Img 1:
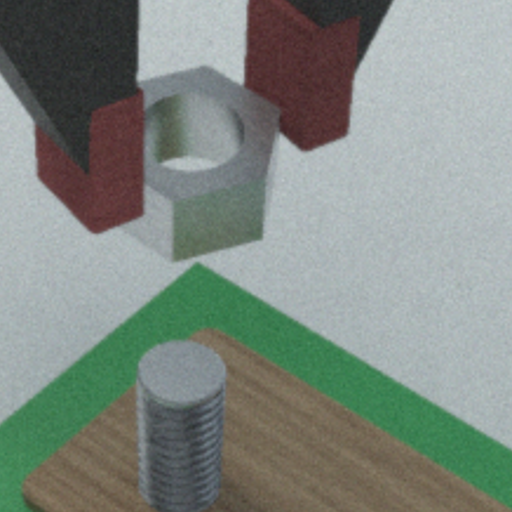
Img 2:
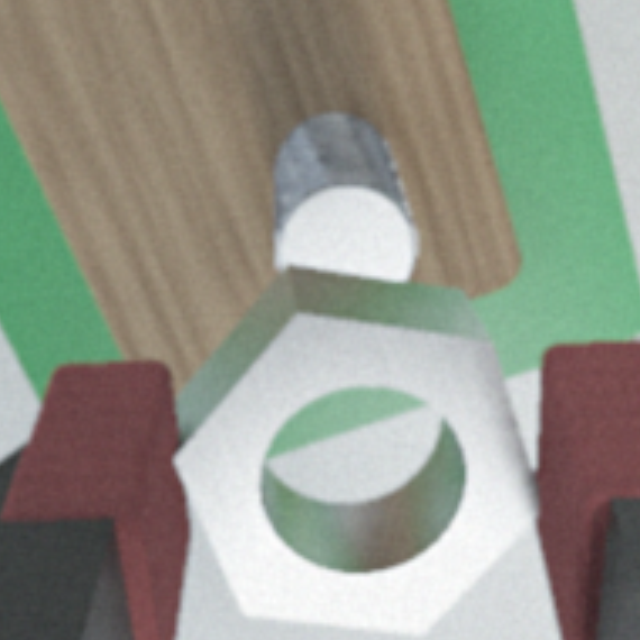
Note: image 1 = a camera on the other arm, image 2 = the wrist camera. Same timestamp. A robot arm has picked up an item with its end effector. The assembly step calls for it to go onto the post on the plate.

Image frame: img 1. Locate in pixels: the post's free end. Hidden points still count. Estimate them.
[181, 370]

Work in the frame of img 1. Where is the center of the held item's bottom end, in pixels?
[189, 194]

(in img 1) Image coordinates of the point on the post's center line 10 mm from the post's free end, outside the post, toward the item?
[182, 330]

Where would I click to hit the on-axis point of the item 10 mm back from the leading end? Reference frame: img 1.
[190, 148]

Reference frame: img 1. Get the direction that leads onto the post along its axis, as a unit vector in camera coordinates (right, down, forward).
[-0.02, 0.62, 0.79]

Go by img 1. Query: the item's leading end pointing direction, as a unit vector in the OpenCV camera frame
[-0.02, 0.56, 0.83]

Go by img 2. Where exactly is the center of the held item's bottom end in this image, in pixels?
[347, 417]

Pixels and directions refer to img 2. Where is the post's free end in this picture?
[346, 252]

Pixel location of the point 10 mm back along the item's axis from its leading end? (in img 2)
[359, 464]

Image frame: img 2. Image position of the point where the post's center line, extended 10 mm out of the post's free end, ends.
[351, 284]

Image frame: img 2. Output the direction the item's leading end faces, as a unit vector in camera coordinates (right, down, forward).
[-0.09, -0.46, 0.88]

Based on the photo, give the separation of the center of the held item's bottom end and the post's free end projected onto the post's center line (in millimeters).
38.2

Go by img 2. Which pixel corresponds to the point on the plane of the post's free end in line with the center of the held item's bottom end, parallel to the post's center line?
[329, 265]

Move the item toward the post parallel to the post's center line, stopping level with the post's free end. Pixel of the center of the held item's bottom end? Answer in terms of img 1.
[186, 361]

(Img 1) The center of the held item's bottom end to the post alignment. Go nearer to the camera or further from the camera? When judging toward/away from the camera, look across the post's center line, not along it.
Nearer

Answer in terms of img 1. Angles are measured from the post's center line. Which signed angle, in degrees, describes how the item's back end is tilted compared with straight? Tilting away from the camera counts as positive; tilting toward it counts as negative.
-4°

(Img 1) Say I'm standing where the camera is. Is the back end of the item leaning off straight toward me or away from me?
Toward

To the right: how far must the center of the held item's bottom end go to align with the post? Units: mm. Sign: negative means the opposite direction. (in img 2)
2.1

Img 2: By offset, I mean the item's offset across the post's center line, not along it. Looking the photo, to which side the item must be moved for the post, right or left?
Right
